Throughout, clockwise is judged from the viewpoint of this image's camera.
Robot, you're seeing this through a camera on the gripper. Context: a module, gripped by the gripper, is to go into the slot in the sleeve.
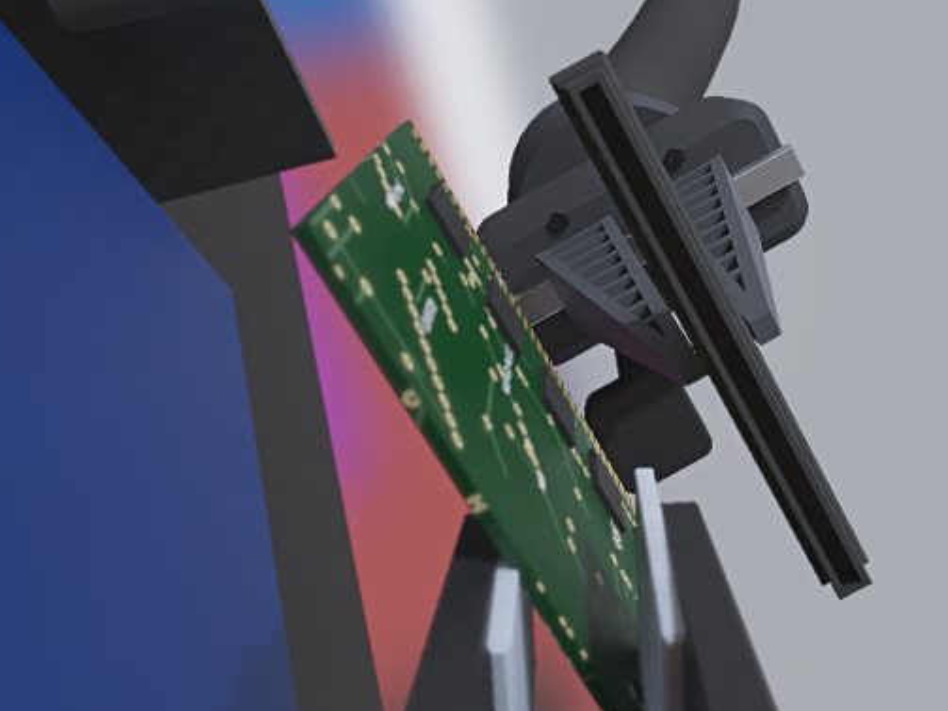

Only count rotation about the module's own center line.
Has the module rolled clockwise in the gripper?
No
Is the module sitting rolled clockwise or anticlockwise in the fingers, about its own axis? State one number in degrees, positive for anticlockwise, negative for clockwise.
+26
